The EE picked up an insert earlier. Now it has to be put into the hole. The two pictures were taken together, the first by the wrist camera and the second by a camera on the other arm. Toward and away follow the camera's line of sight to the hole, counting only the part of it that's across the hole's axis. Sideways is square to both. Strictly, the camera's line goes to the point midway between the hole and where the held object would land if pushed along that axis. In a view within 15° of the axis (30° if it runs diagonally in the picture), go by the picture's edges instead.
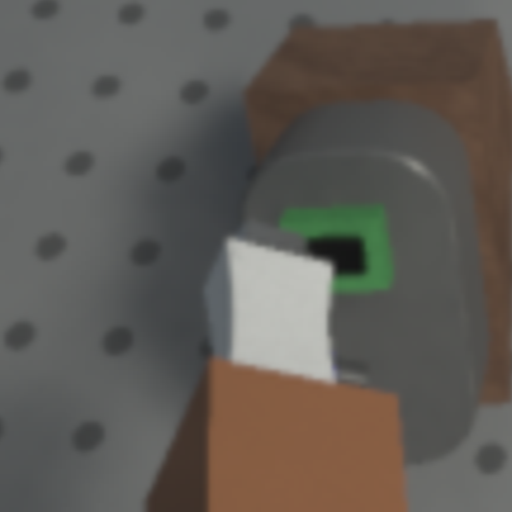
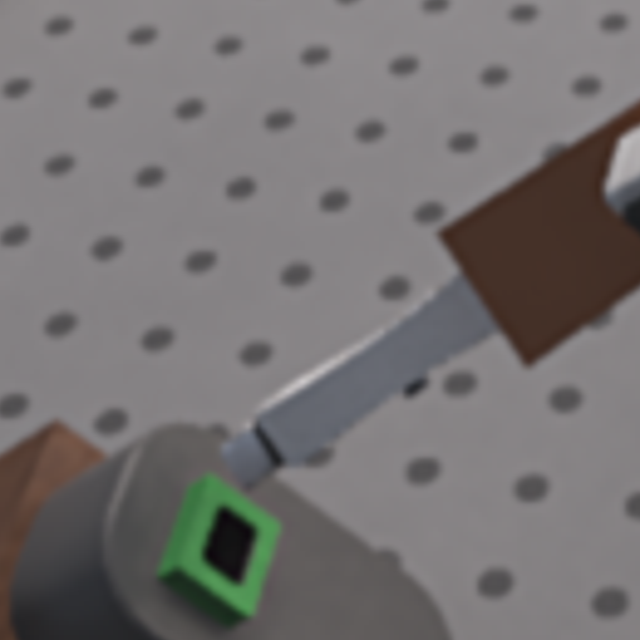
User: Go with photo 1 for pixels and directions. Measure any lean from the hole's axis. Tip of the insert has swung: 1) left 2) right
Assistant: 1
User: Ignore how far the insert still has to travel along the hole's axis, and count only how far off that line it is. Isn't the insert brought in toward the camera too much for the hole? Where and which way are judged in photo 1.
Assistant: Yes
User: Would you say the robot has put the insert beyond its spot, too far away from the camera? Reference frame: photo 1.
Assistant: No
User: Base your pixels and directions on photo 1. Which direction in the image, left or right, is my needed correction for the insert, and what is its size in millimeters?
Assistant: Right, 7 mm
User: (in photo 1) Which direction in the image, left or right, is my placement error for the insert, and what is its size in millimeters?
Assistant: Left, 7 mm
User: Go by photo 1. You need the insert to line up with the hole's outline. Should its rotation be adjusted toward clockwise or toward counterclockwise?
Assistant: It should be adjusted toward counterclockwise.
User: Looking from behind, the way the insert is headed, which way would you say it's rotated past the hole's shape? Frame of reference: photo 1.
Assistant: Clockwise.
